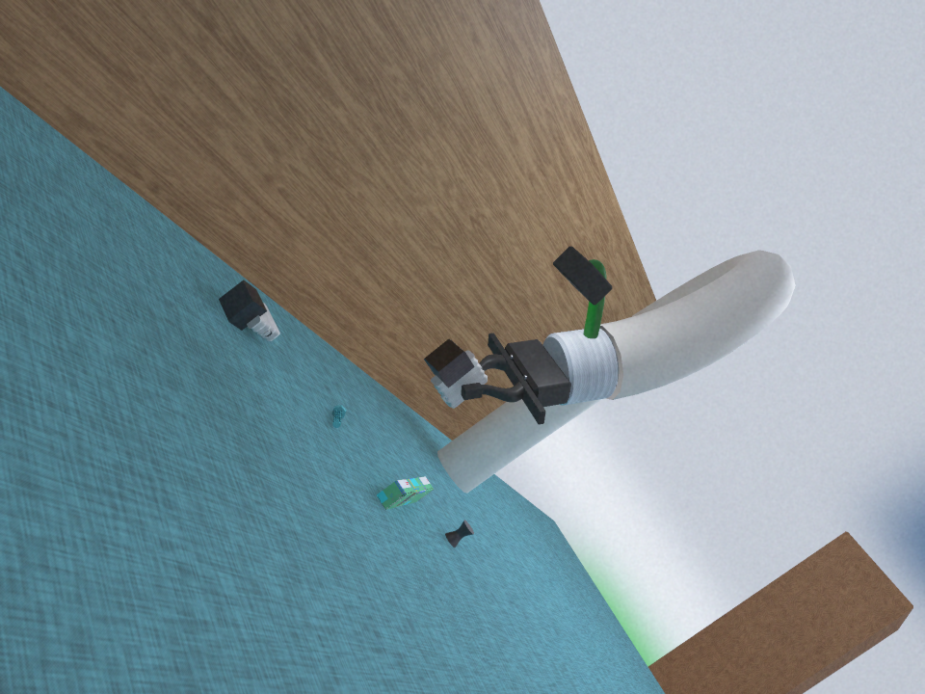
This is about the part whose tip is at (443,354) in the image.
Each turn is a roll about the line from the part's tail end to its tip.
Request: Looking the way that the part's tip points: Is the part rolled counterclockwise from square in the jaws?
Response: no
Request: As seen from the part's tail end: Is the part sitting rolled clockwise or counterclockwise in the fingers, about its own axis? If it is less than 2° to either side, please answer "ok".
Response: clockwise
